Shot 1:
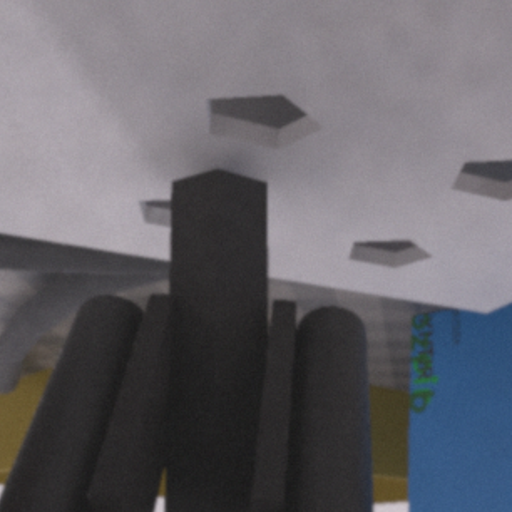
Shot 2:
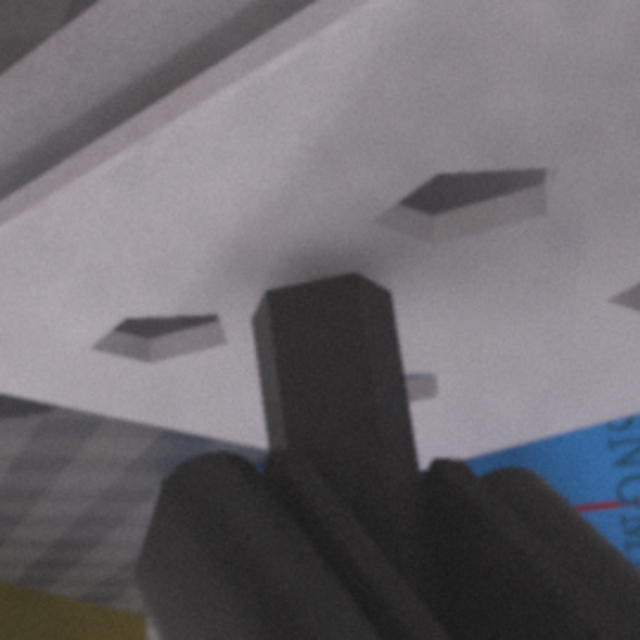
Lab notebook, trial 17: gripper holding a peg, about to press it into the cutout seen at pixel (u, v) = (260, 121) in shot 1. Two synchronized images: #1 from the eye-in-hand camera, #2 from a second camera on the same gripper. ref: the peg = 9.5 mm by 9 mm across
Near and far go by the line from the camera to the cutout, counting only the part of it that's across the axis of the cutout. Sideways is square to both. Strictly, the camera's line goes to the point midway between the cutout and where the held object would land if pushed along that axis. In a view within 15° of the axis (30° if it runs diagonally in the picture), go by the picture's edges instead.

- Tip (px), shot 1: (221, 187)
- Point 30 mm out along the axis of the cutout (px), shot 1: (239, 449)
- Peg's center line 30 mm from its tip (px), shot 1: (218, 486)
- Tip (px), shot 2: (317, 298)
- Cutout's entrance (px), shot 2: (468, 205)
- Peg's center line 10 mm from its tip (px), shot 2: (336, 433)
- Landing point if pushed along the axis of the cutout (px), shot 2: (314, 272)
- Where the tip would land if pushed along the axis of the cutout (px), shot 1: (222, 169)

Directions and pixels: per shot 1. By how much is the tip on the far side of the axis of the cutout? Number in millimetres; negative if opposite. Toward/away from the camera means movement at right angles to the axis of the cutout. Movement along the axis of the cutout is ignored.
11

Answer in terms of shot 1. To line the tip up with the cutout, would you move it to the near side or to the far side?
Near side

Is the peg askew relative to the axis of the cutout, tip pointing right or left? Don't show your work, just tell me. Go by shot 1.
Left

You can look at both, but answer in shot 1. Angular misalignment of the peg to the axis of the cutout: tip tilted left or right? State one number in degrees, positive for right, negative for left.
-3

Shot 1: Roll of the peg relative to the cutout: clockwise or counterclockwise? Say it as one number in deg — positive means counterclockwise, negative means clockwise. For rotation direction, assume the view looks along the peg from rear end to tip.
21

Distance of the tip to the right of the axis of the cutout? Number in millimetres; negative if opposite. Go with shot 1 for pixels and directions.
-3

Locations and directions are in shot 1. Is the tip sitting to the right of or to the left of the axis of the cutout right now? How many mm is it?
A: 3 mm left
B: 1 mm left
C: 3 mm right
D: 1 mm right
A

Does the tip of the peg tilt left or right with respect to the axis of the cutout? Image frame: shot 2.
Left

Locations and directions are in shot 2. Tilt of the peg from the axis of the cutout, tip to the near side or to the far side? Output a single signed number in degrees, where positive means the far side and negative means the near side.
-3
